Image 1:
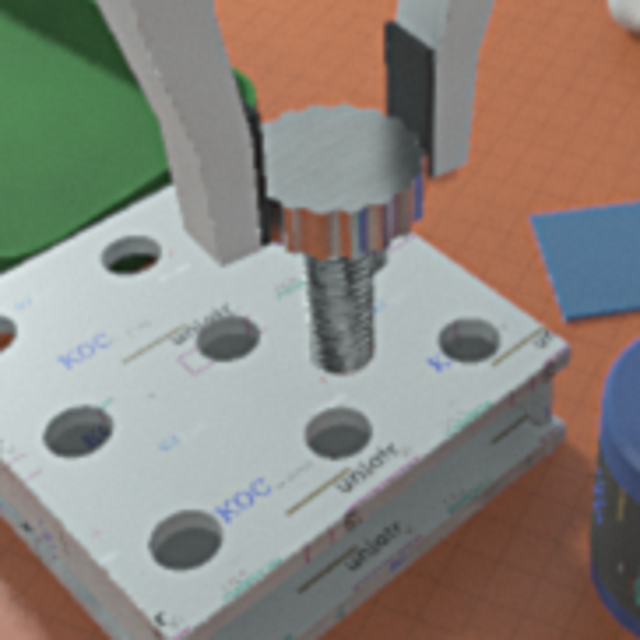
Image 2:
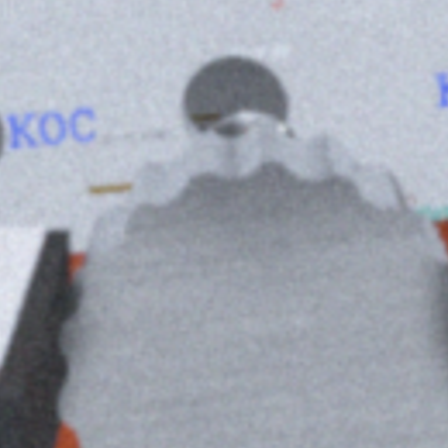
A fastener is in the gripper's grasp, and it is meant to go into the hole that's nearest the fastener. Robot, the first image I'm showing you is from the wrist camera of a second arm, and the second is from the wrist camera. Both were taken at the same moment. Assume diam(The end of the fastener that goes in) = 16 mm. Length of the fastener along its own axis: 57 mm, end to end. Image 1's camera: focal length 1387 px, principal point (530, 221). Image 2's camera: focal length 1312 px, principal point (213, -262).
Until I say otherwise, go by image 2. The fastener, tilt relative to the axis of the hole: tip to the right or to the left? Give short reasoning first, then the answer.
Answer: Tip at (250, 168)
50 mm back along its center line: (265, 341)
If it were straight, that would be at (236, 352)
The difference has a component of 27.5 px to the right
At about 10.53 px/mm, that's 27.5 / 10.53 = 2.6 mm
Its back end leans asin(2.6 / 50) = 3° that way, so its tip points to the left
Final answer: left

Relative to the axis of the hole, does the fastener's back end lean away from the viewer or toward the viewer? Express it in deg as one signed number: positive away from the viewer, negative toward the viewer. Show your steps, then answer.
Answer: If it were straight, the fastener would be seen about 20° from end-on
It's seen about 18° from end-on
Its back end leans 20 - 18 = 2° toward the viewer, so its tip points away from the viewer
Final answer: -2

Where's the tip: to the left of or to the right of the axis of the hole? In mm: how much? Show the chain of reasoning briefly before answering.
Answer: Tip at (250, 168), hole at (235, 109)
Gap along the axis ≈ 25.9 mm
Pushed straight in, it lands at (255, 109)
Its miss has a component of 20.0 px to the right
Scale that way ≈ 6.54 px/mm
Offset = 20.0 / 6.54 = 3.1 mm
Final answer: right, 3.1 mm
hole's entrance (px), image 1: (338, 432)
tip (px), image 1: (341, 353)
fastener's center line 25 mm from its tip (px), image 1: (338, 272)
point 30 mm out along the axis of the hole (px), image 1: (329, 348)
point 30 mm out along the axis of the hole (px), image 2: (226, 180)
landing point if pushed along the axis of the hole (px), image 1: (348, 426)

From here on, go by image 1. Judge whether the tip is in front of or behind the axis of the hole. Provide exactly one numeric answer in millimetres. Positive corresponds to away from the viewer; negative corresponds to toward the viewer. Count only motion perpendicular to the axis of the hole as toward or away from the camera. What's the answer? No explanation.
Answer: 1.6

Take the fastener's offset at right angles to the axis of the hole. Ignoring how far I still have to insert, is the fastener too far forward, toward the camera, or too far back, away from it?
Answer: It's too far back.
